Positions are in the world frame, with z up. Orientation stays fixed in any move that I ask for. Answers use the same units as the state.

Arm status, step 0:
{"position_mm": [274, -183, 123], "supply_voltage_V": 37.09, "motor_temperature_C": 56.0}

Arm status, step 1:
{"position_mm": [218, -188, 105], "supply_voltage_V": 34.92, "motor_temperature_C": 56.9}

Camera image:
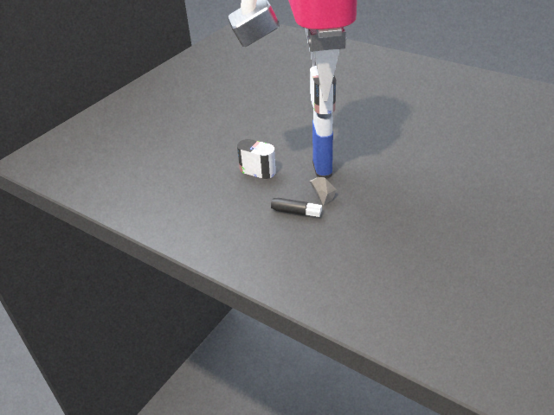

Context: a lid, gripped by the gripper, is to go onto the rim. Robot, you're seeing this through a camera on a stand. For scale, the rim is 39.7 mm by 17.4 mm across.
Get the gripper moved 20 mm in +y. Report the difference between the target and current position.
[0, 20, 0]
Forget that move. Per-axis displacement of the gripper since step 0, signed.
[-56, -5, -18]
